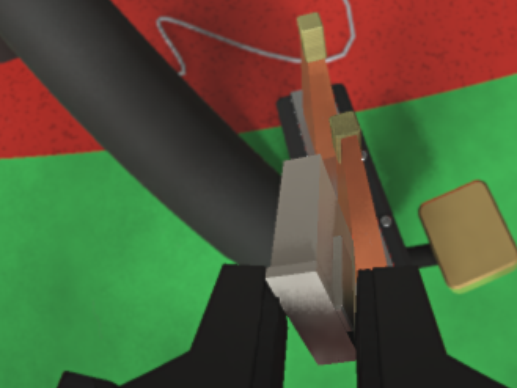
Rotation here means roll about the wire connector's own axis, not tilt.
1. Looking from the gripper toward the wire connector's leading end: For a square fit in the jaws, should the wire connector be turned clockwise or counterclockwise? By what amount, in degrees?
Clockwise, 15°
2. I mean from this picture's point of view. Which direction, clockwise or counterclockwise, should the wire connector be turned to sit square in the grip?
Clockwise
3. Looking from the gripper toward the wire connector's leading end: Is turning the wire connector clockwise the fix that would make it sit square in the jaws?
Yes
